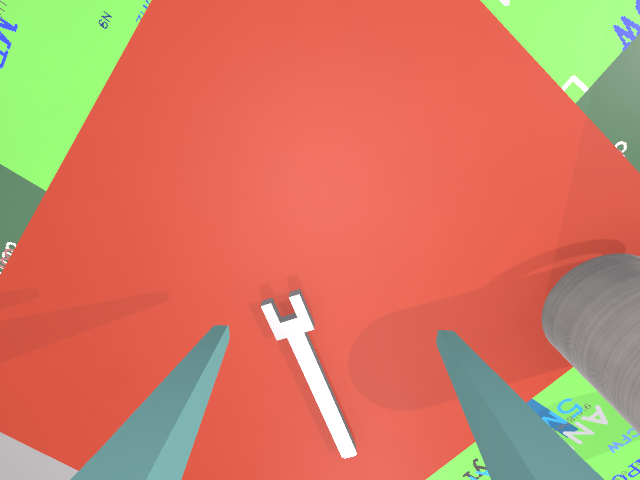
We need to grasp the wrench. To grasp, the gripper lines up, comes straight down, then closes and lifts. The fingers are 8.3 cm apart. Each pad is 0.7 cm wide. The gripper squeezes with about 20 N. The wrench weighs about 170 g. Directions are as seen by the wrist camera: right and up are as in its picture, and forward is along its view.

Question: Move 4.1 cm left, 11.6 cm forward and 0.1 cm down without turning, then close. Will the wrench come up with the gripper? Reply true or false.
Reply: false

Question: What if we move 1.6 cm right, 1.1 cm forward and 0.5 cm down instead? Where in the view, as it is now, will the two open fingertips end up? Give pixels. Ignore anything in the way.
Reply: (274, 336) and (466, 340)

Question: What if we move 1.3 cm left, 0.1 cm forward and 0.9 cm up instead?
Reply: (198, 308) and (404, 313)

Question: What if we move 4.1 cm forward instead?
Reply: (249, 311) and (410, 314)

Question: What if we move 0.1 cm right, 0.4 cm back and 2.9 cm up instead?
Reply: (228, 258) and (442, 262)
